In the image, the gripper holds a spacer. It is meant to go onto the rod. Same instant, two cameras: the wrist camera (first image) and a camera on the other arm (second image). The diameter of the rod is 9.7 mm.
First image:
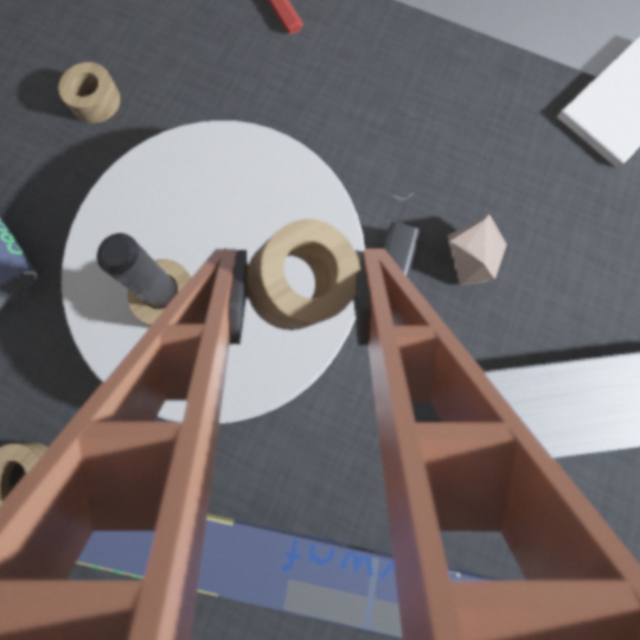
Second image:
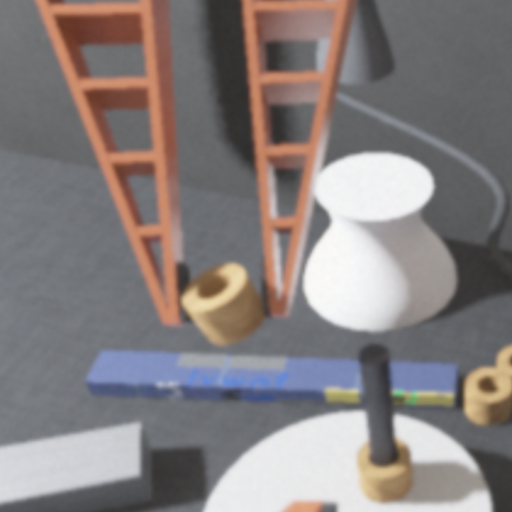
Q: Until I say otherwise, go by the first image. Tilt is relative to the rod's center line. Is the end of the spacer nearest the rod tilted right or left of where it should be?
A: left
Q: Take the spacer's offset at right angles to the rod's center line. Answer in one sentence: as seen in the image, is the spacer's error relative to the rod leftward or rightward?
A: Its error is rightward.
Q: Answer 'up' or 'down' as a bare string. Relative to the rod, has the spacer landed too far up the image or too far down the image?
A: down
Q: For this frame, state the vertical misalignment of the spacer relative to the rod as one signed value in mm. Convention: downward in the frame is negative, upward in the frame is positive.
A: -8.5 mm
